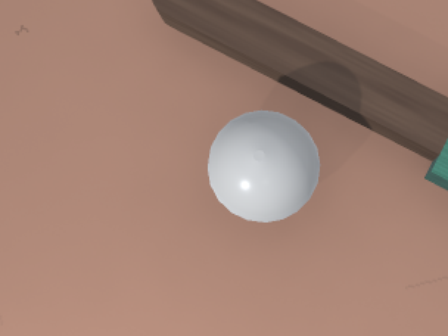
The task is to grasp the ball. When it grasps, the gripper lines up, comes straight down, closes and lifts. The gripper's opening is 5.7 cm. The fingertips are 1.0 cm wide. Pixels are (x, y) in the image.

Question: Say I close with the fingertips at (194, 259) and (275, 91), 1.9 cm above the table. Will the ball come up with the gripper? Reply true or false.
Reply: true
